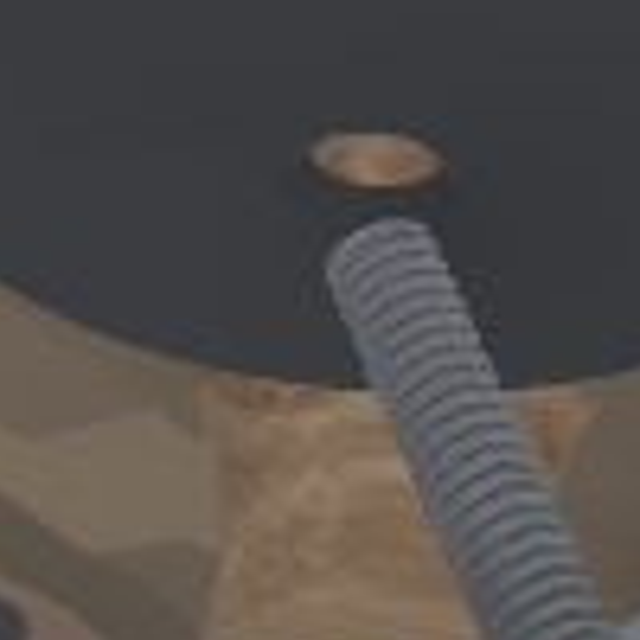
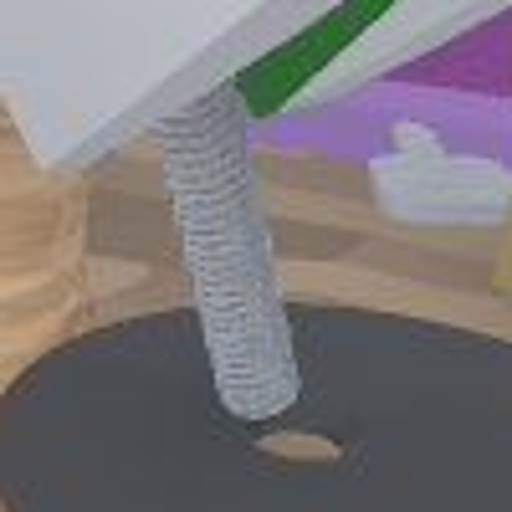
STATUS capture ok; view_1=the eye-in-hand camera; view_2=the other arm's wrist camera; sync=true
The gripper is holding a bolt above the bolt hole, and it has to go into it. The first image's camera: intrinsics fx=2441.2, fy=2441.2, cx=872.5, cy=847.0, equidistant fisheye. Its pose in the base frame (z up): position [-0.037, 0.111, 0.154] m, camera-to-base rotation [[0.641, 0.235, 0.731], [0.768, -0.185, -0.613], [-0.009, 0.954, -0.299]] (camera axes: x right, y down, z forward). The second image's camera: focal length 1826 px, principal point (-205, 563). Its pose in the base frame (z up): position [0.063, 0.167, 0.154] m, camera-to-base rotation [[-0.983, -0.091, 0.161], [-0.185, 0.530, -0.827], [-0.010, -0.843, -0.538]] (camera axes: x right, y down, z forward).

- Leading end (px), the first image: (378, 253)
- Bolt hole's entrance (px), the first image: (371, 185)
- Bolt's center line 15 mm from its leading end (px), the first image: (456, 431)
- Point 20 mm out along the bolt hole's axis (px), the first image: (340, 458)
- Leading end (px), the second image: (260, 392)
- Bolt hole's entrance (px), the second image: (302, 429)
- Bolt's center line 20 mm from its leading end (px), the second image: (226, 246)
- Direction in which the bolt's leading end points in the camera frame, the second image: [0.34, 0.61, 0.72]
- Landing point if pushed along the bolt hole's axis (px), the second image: (258, 406)
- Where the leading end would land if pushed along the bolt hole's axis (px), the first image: (380, 232)

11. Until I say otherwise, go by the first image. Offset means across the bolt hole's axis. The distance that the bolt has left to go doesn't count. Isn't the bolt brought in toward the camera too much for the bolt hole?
No

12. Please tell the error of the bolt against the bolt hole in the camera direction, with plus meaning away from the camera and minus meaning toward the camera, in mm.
+5.8 mm

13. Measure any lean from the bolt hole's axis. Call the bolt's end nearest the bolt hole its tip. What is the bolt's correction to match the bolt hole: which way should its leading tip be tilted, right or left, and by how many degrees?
Right, 25 degrees

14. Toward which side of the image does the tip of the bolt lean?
Left

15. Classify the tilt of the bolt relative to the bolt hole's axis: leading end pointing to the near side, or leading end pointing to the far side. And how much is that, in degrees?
7° to the far side

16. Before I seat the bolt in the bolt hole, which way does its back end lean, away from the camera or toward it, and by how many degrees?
Toward the camera, by 7 degrees.
